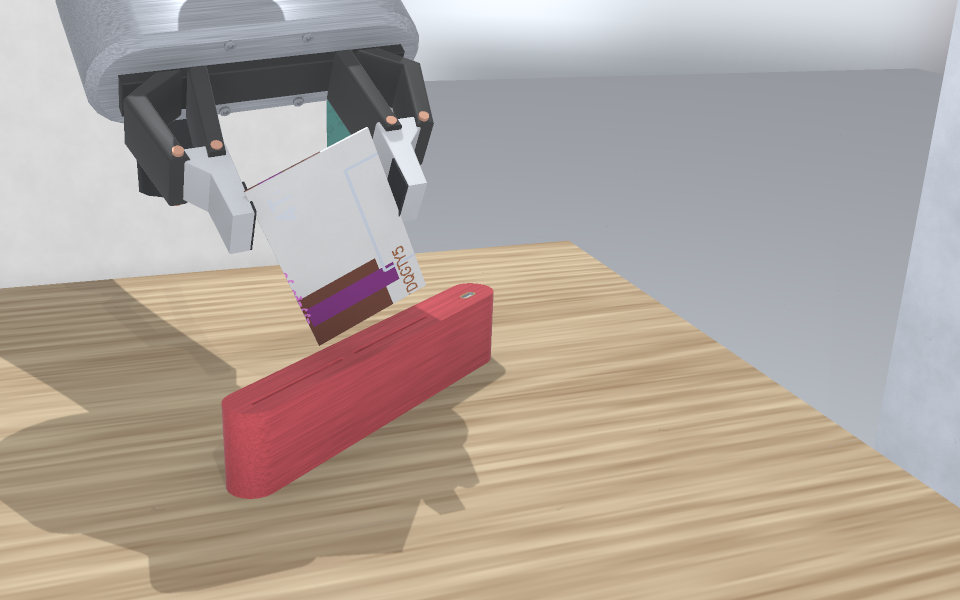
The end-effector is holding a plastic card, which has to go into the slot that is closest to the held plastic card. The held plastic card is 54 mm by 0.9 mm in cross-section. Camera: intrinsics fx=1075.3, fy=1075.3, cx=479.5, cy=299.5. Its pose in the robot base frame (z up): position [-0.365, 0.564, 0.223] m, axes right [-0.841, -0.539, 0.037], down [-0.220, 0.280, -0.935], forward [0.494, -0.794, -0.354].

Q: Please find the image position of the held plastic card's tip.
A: (373,314)

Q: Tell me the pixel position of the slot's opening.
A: (392,333)

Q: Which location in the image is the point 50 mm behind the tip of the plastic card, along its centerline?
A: (336,229)

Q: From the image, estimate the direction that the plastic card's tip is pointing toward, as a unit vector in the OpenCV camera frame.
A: [0.23, 0.71, 0.67]

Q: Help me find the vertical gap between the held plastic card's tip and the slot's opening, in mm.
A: 12.4 mm

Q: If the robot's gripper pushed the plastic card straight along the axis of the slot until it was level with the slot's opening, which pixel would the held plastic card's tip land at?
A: (373,341)

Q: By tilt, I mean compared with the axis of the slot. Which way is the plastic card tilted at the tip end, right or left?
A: Right

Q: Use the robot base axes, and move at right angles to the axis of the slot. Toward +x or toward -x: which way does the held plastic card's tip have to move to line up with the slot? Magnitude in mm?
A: -x, 1.2 mm

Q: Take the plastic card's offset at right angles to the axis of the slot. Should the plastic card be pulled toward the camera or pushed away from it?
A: pushed

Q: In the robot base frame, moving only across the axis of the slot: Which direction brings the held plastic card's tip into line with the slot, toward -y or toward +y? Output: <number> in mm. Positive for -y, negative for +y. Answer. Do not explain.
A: 12.4

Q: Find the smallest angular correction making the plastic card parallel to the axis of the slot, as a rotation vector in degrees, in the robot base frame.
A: [27, -1, 0]

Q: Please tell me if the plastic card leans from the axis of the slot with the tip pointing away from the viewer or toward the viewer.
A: away

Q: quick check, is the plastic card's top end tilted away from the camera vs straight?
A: no

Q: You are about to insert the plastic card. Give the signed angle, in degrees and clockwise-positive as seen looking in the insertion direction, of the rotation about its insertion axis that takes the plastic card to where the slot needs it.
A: -29.5°

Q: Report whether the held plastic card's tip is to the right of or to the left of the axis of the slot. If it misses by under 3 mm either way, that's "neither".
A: left

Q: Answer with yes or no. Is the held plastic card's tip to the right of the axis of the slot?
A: no

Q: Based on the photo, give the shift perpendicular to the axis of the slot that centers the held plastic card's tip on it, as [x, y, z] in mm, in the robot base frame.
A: [-1.2, -12.4, 0.0]
